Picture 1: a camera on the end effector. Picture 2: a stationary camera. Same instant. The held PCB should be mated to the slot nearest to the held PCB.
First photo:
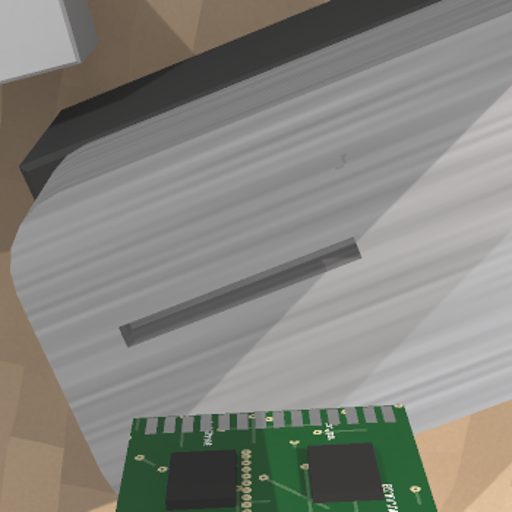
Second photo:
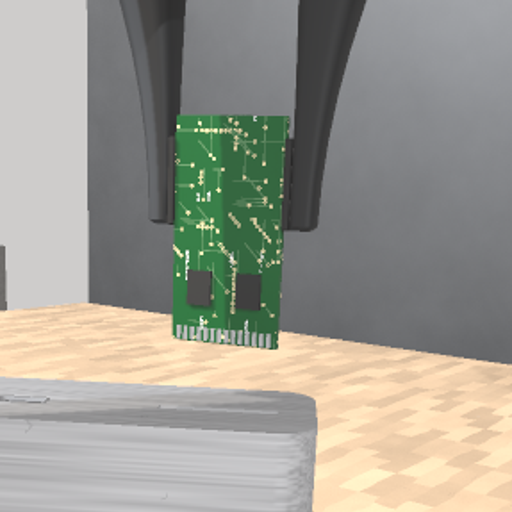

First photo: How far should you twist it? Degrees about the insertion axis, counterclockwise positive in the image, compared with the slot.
+19

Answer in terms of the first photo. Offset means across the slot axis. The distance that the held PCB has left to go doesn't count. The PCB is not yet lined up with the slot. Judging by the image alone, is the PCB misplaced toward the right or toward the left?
Toward the right

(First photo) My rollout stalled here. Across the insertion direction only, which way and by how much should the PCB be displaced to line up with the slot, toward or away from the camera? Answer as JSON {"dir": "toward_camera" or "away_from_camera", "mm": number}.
{"dir": "toward_camera", "mm": 9}

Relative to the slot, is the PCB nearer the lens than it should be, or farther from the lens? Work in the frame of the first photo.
Farther

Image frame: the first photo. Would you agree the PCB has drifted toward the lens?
No
